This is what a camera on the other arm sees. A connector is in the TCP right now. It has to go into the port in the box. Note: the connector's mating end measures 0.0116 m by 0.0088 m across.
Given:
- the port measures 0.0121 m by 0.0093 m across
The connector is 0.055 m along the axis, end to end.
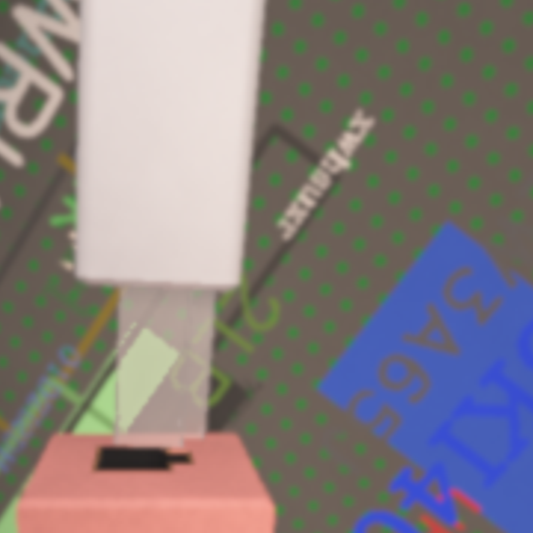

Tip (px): [148, 431]
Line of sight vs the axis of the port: 78°
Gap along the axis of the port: 3 mm
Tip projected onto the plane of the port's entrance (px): [148, 461]
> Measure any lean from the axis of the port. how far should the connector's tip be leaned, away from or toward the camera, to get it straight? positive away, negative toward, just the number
-5°
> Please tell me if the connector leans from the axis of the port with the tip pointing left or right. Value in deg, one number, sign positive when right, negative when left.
-3
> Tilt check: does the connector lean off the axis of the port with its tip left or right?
Left
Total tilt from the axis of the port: 6°
